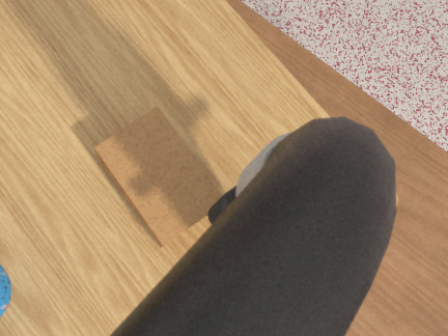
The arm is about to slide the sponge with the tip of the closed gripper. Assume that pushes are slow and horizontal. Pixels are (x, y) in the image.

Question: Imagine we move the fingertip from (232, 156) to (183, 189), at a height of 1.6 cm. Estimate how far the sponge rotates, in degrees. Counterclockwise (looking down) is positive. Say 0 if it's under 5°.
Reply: -23
